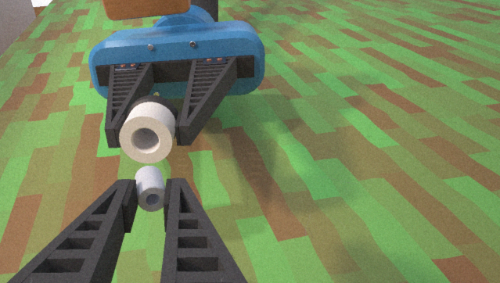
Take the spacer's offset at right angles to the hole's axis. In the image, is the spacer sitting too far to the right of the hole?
Yes
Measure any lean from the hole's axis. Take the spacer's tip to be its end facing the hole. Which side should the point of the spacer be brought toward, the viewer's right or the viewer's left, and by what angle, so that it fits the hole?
The viewer's right, 14°
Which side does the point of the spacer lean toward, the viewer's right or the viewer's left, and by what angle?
The viewer's left, 14°
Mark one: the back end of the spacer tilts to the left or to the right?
right
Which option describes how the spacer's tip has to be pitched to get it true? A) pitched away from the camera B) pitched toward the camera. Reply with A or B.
B
